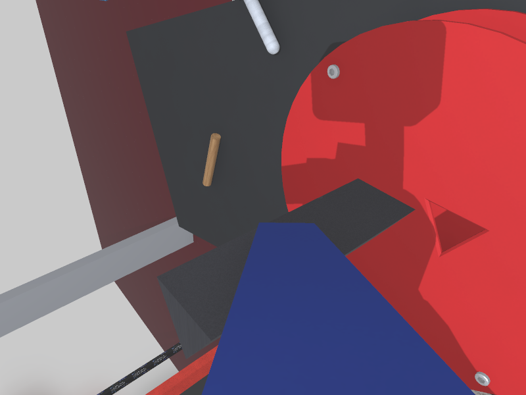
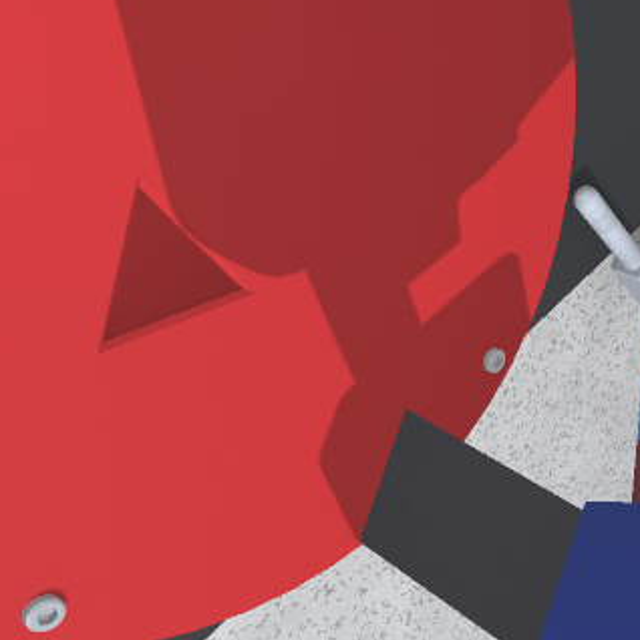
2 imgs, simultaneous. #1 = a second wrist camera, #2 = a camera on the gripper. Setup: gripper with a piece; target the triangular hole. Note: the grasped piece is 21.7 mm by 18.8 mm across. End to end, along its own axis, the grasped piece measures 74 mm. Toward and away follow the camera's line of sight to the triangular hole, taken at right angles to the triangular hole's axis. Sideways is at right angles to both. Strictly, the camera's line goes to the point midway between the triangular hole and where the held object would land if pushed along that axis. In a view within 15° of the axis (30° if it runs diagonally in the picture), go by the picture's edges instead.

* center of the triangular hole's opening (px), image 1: (449, 228)
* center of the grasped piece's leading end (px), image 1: (380, 209)
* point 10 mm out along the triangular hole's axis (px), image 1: (436, 239)
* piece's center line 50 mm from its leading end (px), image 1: (265, 277)
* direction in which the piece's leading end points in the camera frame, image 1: [0.76, -0.33, 0.57]
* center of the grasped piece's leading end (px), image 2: (411, 475)
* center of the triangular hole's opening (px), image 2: (168, 275)
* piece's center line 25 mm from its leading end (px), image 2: (534, 552)
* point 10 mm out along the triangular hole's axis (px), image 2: (205, 295)
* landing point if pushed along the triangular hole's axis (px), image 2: (253, 384)
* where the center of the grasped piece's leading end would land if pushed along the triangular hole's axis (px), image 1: (445, 168)
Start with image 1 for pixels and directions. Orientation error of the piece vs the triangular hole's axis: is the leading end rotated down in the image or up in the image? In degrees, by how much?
down, 0.8 degrees
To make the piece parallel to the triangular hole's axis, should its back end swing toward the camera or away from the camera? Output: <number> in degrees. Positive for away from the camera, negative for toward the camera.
2.1
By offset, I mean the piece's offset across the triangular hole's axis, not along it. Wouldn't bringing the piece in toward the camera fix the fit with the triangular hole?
No
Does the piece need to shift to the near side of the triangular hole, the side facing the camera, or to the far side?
far
